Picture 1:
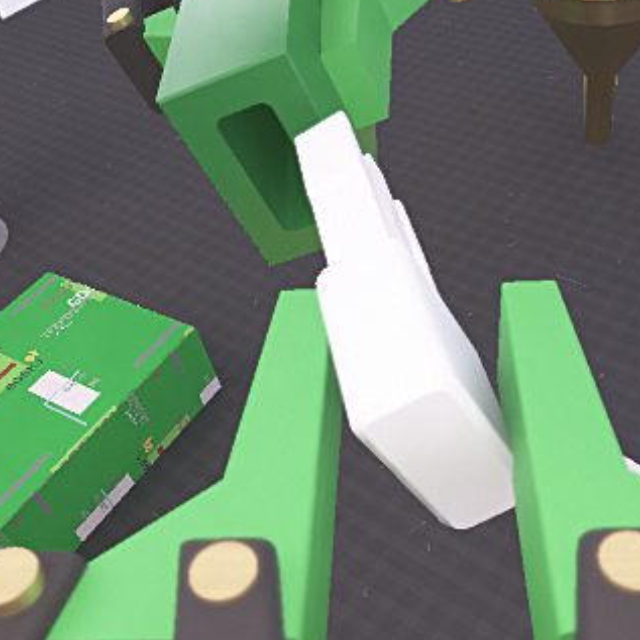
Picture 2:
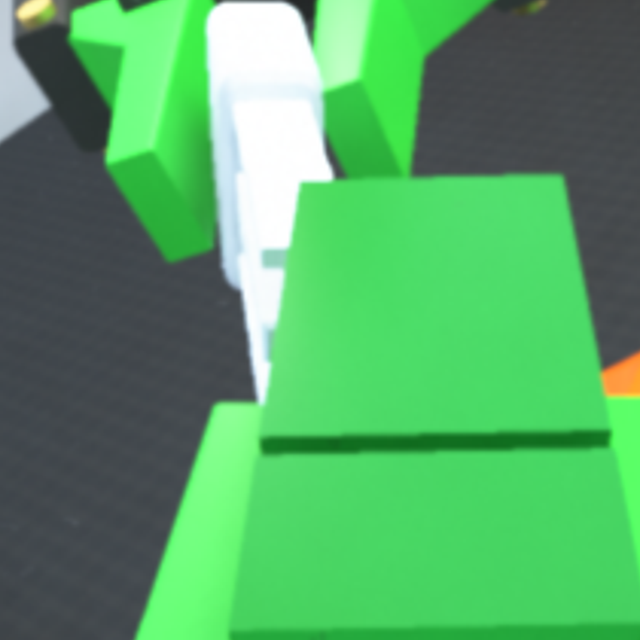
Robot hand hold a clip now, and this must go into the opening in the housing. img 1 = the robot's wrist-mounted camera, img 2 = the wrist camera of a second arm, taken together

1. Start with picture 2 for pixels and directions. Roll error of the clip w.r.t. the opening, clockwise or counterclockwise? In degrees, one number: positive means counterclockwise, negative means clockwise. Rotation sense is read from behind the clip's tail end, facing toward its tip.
5
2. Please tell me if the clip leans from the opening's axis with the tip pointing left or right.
Right
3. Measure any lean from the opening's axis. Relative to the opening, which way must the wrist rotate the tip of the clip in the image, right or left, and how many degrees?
Left, 10 degrees
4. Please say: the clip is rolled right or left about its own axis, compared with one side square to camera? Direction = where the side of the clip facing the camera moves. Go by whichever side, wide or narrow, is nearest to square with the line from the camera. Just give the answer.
Right
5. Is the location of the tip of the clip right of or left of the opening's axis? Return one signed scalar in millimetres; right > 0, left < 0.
-11
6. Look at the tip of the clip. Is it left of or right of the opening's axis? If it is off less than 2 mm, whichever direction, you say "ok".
Left
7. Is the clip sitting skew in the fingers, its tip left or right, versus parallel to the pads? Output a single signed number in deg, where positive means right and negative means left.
13
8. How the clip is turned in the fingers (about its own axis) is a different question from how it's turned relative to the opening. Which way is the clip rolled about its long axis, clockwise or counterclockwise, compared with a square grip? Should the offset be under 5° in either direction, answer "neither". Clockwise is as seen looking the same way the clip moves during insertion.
Counterclockwise
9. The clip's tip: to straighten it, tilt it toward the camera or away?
Away, by 2°.
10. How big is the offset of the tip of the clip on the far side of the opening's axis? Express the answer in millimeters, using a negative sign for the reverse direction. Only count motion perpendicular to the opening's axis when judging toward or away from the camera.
2
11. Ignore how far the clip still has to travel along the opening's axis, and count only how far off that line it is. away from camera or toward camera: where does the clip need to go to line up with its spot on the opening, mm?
toward camera, 2 mm
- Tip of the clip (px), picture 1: [352, 175]
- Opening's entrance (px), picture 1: [277, 171]
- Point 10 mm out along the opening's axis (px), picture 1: [274, 217]
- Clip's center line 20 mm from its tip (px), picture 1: [383, 268]
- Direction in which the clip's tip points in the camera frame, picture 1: [-0.22, -0.69, 0.69]
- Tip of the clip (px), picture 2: [305, 343]
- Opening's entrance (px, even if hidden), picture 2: [433, 359]
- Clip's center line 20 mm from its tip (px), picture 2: [281, 232]
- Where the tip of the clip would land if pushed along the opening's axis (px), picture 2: [301, 377]
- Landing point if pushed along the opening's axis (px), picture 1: [351, 154]
